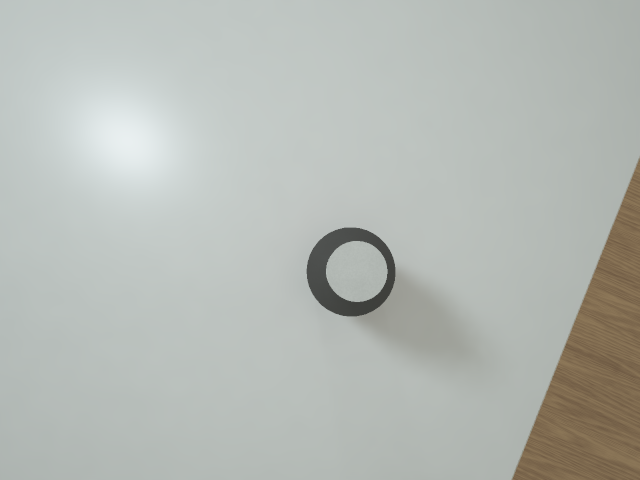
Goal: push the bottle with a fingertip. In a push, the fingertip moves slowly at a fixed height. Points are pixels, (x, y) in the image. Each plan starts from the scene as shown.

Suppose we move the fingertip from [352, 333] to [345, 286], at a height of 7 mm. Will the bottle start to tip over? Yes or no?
No

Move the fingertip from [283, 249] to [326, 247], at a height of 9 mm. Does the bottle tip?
No
